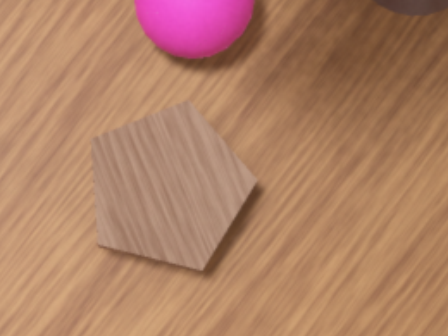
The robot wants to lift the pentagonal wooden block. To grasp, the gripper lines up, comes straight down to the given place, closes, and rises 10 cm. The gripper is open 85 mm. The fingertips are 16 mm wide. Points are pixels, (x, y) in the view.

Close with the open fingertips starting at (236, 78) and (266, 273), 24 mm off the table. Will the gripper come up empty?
Yes
